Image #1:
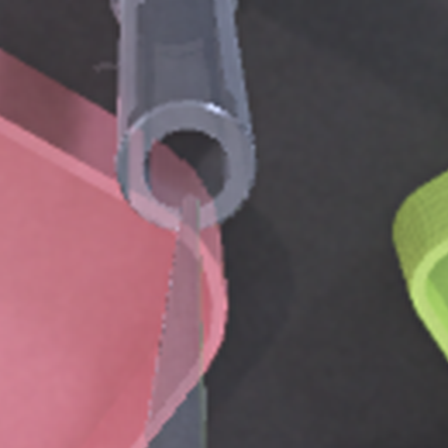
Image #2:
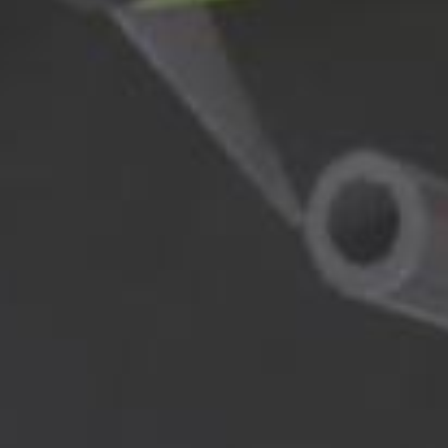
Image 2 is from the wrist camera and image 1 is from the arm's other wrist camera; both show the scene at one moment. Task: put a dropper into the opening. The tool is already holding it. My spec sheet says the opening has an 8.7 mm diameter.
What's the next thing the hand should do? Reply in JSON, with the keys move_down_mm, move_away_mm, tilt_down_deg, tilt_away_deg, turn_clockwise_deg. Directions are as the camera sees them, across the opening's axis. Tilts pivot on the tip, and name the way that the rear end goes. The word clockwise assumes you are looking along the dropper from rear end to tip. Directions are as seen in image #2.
{"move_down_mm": -2.0, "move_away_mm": -0.6, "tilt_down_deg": 18, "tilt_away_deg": 9, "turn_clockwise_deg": 0}
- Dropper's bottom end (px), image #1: (191, 200)
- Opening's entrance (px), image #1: (186, 170)
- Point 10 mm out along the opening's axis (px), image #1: (189, 218)
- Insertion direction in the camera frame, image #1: [0.00, -0.66, 0.75]
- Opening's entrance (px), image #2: (363, 220)
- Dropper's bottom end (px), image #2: (296, 218)
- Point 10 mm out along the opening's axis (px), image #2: (311, 200)
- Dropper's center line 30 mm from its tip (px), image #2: (191, 56)
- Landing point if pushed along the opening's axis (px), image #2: (352, 239)
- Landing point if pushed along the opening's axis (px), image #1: (187, 150)
